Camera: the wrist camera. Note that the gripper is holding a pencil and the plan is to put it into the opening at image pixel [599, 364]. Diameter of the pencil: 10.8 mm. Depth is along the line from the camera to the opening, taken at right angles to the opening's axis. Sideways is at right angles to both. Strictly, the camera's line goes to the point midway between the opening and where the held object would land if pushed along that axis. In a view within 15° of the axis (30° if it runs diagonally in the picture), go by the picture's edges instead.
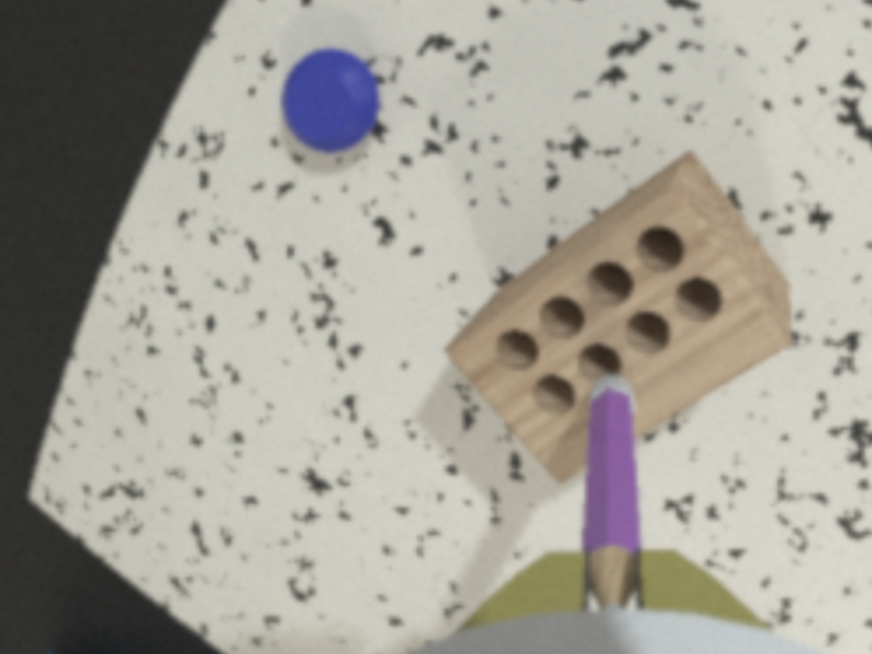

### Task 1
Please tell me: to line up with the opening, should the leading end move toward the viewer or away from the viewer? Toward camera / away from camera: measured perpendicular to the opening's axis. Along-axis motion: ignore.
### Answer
toward
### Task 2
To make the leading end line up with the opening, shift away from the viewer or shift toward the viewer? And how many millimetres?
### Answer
toward, 5.7 mm
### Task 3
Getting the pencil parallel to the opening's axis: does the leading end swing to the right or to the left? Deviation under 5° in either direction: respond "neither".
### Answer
right
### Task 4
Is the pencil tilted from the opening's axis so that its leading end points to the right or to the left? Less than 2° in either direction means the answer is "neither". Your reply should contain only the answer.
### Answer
left
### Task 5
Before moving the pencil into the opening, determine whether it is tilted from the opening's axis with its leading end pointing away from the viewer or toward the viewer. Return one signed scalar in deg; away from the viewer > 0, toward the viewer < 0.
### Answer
10
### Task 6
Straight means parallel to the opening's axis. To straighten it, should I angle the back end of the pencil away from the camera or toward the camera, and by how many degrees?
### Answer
Away from the camera, 10 degrees
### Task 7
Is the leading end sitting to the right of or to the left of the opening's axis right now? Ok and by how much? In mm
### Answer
right, 5.7 mm
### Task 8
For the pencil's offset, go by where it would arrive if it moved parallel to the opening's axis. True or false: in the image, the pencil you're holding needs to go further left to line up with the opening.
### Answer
True
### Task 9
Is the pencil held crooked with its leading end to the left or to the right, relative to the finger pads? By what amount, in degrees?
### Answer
0°
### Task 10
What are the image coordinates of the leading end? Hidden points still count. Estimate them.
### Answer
[612, 394]
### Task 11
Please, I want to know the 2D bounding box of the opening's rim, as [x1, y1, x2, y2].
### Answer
[577, 343, 622, 385]
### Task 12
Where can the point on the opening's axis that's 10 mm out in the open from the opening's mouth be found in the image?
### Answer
[591, 381]
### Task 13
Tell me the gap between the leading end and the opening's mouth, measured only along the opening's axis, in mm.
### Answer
1.0 mm
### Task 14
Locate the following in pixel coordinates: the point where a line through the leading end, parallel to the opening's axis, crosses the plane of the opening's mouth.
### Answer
[612, 393]
